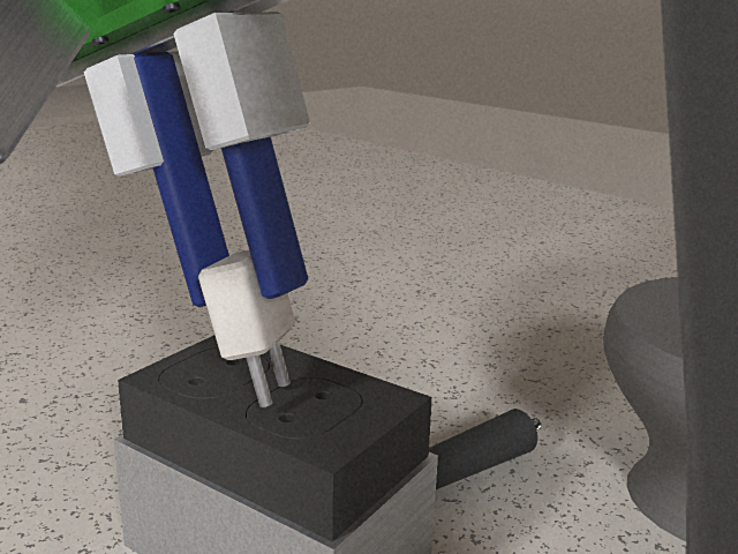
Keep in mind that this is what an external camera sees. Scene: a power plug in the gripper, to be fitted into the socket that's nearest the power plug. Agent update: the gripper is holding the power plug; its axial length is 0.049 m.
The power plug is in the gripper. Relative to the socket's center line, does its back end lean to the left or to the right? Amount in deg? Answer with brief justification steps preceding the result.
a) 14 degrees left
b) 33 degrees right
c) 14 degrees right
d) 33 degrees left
Tip at (276, 395)
30 mm back along its center line: (252, 311)
If it were straight, that would be at (274, 314)
The difference has a component of 22.7 px to the left
At about 3.05 px/mm, that's 22.7 / 3.05 = 7.4 mm
Its back end leans asin(7.4 / 30) = 14° that way, so its tip points to the right
Final answer: a
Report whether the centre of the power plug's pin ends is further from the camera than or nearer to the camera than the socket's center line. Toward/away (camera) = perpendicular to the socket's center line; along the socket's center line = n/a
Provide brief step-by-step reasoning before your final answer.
Tip at (276, 395), socket at (305, 406)
Gap along the axis ≈ 2.9 mm
Pushed straight in, it lands at (276, 403)
Its miss has a component of 3.8 px further from the camera
Scale that way ≈ 1.48 px/mm
Offset = 3.8 / 1.48 = 2.6 mm
Final answer: further
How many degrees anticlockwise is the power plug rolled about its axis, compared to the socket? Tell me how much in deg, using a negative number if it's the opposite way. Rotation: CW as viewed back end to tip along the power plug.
+23
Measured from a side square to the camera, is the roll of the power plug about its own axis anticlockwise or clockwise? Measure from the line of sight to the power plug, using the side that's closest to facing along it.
clockwise
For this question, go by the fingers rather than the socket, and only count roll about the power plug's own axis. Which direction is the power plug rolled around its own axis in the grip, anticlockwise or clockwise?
anticlockwise
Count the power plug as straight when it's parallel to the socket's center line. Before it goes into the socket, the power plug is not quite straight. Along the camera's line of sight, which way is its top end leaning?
Away from the camera
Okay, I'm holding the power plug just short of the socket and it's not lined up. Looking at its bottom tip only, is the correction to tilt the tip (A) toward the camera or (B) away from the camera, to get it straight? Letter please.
B
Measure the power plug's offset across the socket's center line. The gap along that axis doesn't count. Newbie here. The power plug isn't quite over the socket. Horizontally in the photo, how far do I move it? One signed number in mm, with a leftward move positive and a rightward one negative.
-9.8 mm
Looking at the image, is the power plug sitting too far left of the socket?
Yes
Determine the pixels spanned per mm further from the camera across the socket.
1.5
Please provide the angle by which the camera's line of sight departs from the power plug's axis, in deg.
74 degrees
